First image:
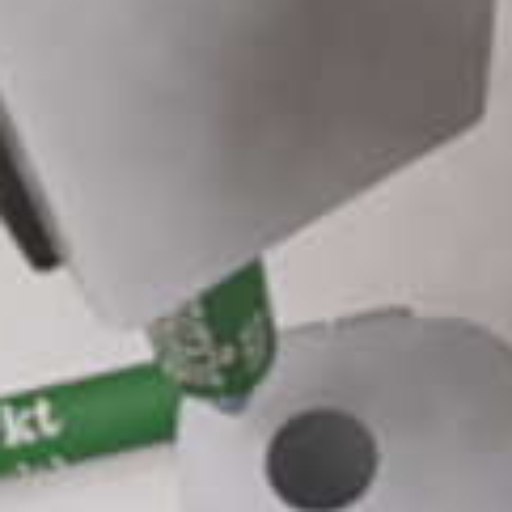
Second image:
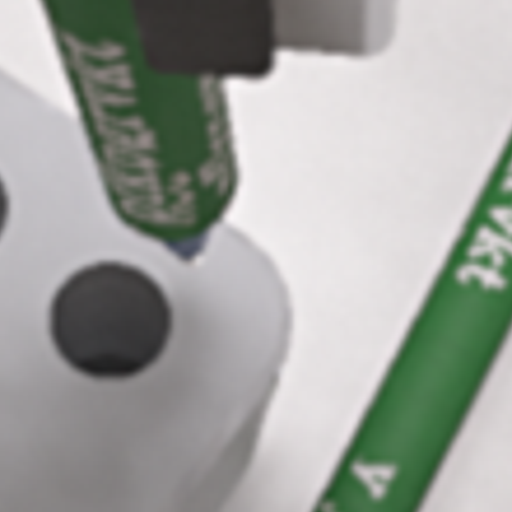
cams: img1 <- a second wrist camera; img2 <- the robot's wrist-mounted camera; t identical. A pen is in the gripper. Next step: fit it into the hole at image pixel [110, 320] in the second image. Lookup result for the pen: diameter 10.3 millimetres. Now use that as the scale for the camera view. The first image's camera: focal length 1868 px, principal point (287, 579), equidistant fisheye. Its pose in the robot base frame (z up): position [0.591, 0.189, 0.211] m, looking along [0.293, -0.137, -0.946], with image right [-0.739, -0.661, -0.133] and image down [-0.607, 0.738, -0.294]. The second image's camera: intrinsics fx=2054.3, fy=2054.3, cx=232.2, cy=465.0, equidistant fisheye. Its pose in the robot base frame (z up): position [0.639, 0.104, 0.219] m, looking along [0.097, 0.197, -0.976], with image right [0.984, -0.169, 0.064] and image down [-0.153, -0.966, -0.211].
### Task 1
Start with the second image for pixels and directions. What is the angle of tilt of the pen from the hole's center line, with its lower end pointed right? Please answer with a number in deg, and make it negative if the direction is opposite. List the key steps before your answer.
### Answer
Lower end at (192, 262)
50 mm back along its center line: (133, 23)
If it were straight, that would be at (228, 20)
The difference has a component of 94.5 px left
At about 15.9 px/mm, that's 94.5 / 15.9 = 5.9 mm
Its tail end leans asin(5.9 / 50) = 7° that way, so its lower end points right
=> 7
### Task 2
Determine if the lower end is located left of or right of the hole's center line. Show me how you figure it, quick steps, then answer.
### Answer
Lower end at (192, 262), hole at (110, 320)
Gap along the axis ≈ 4.7 mm
Pushed straight in, it lands at (190, 278)
Its miss has a component of 76.1 px right
Scale that way ≈ 11.39 px/mm
Offset = 76.1 / 11.39 = 6.7 mm
=> right
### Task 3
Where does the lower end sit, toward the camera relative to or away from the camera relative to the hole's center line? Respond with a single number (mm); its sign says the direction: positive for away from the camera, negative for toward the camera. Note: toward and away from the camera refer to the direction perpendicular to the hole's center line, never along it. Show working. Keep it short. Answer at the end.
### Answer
The second image: lower end at (192, 262), hole at (110, 320)
The first image: lower end at (236, 417), hole at (321, 460)
Let g be the gap along the axis, d the offset away from the second image's camera, and s the offset to the right in the second image
s ≈ 6.7 mm
In the second image it looks 5.1 mm out along the axis: 0.28 g + 0.96 d - 0.06 s = 5.1
In the first image it looks 6.4 mm out along the axis: 0.37 g - 0.28 d + 0.88 s = 6.4
Solving: g = 4.7 mm, d = 4.4 mm
=> 4.4
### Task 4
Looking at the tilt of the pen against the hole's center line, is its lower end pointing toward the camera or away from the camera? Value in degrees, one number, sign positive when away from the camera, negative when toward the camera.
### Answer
1
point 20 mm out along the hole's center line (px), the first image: (293, 378)
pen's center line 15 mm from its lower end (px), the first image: (222, 366)
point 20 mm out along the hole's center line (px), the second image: (111, 248)
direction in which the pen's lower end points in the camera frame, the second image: [0.06, 0.21, 0.98]
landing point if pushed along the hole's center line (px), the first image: (244, 435)
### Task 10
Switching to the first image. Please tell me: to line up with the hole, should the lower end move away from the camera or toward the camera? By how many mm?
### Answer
toward, 5.3 mm
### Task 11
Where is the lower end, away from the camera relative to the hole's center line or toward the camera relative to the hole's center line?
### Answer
away
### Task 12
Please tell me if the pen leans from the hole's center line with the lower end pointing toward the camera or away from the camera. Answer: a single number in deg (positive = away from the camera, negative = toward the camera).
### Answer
6
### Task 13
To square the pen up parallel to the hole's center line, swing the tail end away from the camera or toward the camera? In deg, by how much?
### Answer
away, 6°
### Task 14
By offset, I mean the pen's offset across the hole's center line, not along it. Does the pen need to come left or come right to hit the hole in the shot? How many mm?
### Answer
Right, 6.0 mm
